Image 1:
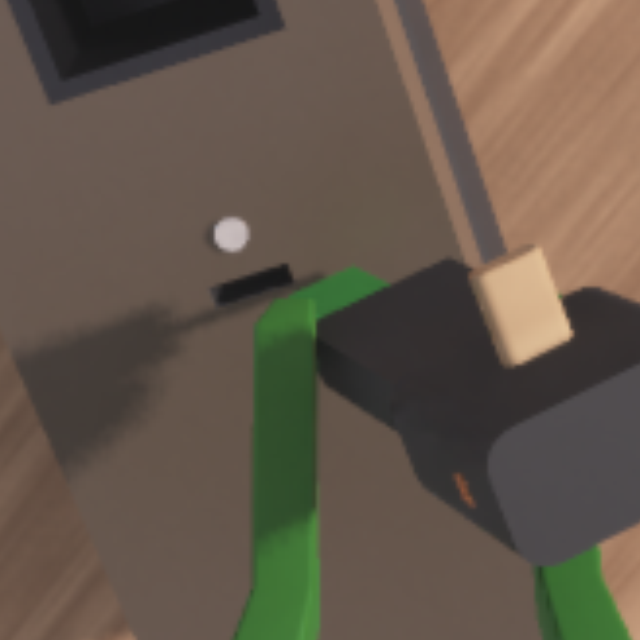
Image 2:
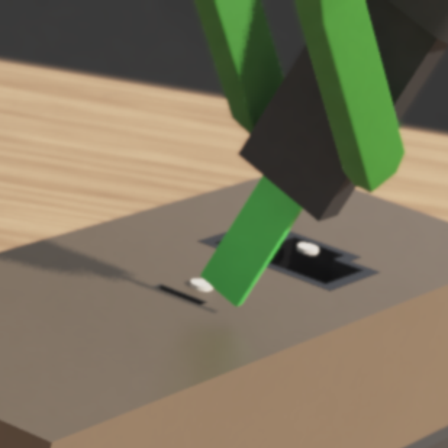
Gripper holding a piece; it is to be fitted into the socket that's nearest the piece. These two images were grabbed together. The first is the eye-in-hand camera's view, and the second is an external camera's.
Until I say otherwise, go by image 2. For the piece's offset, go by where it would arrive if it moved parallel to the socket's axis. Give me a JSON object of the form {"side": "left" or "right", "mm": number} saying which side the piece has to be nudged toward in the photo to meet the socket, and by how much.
{"side": "left", "mm": 3}

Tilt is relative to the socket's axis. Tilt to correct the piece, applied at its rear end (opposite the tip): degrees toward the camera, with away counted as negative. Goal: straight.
-9°

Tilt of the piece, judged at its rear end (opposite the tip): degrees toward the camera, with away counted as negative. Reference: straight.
9°

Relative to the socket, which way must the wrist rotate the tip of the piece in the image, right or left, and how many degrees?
Right, 19 degrees

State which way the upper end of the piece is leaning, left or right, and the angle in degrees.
Right, 19 degrees

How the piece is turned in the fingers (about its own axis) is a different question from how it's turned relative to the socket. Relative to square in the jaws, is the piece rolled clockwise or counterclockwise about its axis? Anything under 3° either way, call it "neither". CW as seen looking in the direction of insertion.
Counterclockwise

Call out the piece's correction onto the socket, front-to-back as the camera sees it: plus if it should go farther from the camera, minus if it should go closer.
+3 mm
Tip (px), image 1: [322, 286]
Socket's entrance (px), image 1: [251, 285]
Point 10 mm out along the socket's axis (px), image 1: [242, 341]
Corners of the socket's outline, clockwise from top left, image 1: [209, 288], [286, 264], [293, 282], [216, 306]
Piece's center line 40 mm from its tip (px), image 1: [595, 432]
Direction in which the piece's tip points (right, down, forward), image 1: [-0.36, -0.23, 0.90]
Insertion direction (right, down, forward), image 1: [-0.04, -0.39, 0.92]
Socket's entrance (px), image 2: [180, 294]
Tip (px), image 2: [219, 291]
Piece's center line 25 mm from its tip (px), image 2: [368, 58]
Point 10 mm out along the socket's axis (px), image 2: [200, 187]
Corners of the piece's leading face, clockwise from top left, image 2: [199, 276], [203, 274], [240, 306], [236, 307]
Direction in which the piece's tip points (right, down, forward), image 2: [-0.45, 0.75, 0.49]
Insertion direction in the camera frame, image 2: [-0.16, 0.92, 0.36]
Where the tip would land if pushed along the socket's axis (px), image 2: [215, 311]
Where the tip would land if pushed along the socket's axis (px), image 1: [322, 276]
